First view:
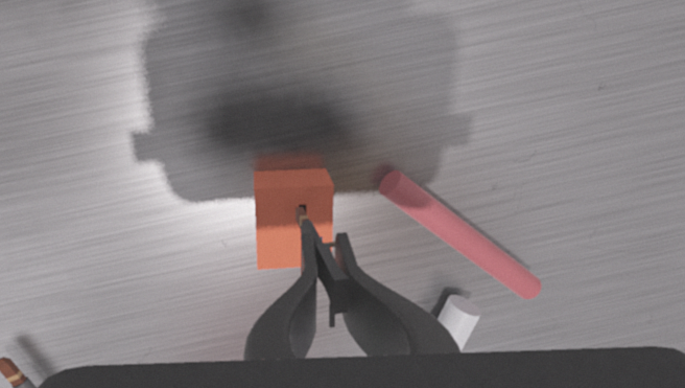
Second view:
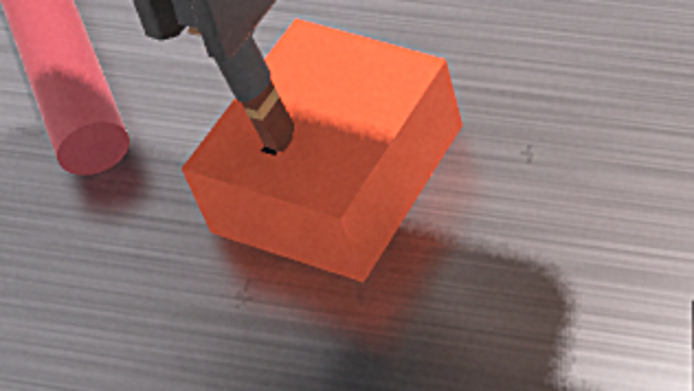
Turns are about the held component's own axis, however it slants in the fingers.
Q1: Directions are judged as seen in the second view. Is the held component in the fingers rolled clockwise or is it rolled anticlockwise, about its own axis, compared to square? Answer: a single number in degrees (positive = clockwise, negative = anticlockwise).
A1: 0
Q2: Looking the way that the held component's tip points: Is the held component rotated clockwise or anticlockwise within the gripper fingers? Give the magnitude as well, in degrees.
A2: 0°
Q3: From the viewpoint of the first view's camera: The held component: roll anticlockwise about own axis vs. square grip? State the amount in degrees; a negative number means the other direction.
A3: 0
